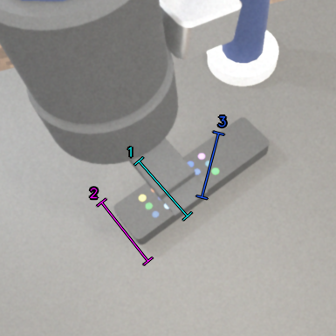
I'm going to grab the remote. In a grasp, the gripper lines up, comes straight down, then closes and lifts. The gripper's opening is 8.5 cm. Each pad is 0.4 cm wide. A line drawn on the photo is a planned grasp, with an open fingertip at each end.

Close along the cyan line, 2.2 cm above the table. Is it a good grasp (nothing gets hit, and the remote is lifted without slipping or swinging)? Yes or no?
No
